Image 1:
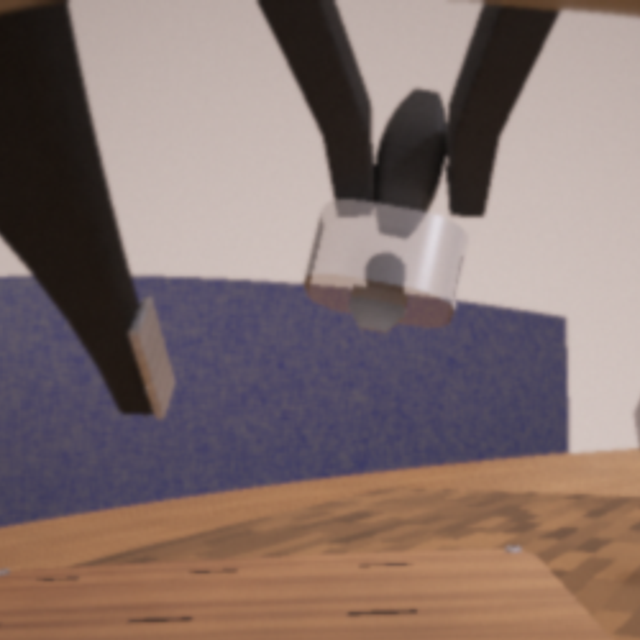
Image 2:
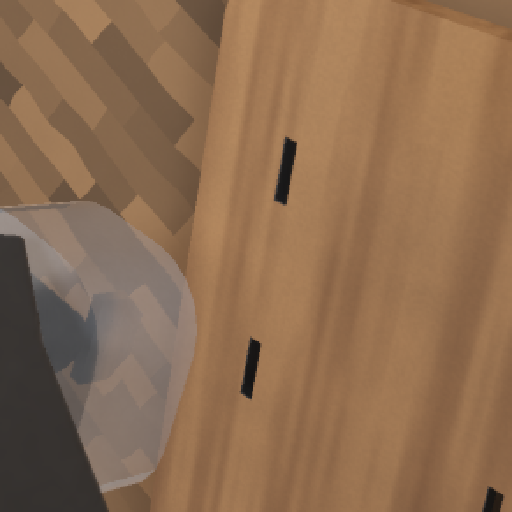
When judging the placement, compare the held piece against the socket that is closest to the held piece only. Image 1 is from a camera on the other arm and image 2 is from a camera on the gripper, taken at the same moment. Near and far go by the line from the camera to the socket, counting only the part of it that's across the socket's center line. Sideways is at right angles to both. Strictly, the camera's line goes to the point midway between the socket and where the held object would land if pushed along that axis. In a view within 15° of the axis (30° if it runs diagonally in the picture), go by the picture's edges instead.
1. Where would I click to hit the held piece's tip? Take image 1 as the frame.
[372, 329]

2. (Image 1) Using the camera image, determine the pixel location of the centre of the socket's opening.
[386, 564]

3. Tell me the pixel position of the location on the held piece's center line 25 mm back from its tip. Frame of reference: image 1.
[393, 236]

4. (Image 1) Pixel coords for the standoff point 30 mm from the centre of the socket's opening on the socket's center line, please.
[381, 449]

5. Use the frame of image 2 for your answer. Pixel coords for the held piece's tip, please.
[134, 331]

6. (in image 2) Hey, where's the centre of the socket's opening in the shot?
[285, 171]

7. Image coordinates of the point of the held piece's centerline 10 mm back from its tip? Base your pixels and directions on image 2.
[87, 339]

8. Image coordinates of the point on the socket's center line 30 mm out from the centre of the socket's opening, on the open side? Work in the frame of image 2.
[194, 226]

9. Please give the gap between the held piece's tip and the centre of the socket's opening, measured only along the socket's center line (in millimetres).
59.8

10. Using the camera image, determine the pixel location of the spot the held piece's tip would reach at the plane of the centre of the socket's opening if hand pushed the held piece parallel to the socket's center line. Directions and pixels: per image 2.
[333, 199]

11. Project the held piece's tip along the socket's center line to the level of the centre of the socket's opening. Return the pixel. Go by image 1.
[382, 573]

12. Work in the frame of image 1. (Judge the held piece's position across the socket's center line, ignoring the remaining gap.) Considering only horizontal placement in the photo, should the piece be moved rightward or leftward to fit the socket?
It should be moved rightward.

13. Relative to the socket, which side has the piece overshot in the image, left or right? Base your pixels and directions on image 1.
Left

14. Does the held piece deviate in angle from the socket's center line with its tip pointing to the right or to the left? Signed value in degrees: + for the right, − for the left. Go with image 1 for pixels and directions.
-14

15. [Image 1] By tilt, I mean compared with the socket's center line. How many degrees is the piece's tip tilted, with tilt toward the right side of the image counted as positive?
-14°

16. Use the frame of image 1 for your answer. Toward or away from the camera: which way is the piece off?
Toward the camera

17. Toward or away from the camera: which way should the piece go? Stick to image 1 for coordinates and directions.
Away from the camera

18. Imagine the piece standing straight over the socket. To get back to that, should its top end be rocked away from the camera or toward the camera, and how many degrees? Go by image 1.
Toward the camera, 9 degrees.

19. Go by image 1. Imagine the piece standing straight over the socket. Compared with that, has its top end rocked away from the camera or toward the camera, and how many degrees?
Away from the camera, 9 degrees.

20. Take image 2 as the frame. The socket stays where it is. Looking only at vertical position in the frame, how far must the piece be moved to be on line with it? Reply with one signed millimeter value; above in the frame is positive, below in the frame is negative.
+8.7 mm

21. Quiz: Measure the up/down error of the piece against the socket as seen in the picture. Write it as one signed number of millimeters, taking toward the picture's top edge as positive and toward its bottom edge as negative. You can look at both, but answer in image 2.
-8.7 mm

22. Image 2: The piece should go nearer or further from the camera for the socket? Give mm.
Further, 5.6 mm.

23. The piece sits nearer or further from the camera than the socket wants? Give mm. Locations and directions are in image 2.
Nearer, 5.6 mm.
